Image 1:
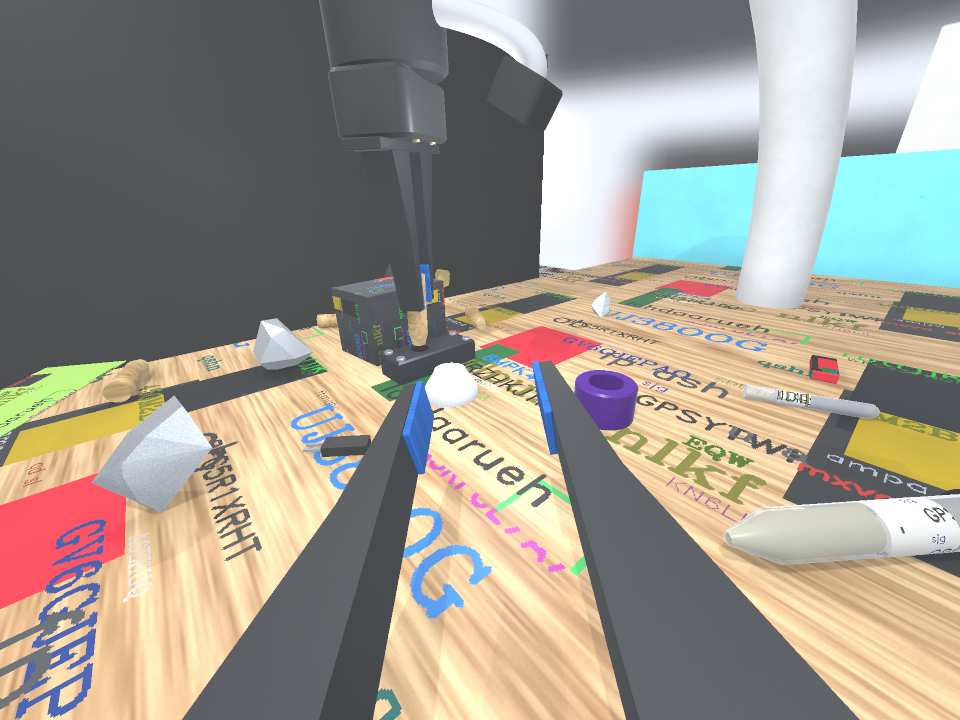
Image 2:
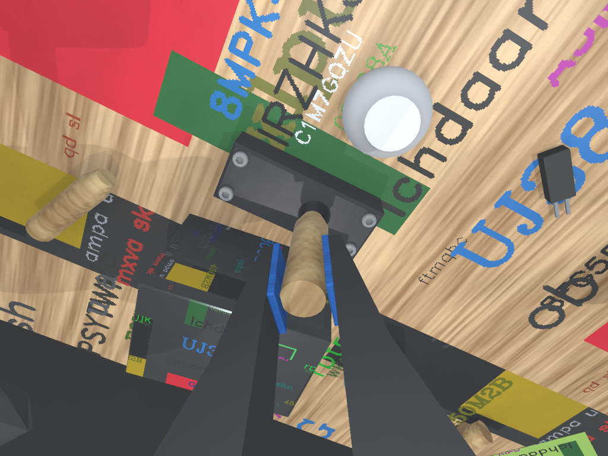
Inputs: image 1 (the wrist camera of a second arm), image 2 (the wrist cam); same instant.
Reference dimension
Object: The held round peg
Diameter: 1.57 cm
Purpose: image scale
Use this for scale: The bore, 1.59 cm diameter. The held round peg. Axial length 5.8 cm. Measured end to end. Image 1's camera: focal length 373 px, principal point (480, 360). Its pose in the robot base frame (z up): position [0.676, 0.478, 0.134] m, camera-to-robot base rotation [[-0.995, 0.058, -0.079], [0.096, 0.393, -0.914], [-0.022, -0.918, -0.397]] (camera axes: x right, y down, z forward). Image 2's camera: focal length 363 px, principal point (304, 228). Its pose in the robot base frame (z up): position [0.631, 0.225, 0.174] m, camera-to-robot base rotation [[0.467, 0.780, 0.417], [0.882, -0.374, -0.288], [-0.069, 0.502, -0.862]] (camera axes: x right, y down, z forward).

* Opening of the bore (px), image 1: (419, 348)
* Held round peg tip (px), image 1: (419, 343)
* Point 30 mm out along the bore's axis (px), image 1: (416, 314)
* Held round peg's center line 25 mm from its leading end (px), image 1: (417, 315)
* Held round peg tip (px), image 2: (312, 220)
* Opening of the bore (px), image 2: (314, 215)
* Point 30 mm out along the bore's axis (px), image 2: (311, 249)
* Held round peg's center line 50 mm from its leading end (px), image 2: (304, 285)
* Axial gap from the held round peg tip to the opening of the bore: 3.9 mm
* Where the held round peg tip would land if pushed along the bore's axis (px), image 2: (312, 216)
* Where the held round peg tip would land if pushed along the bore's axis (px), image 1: (419, 347)
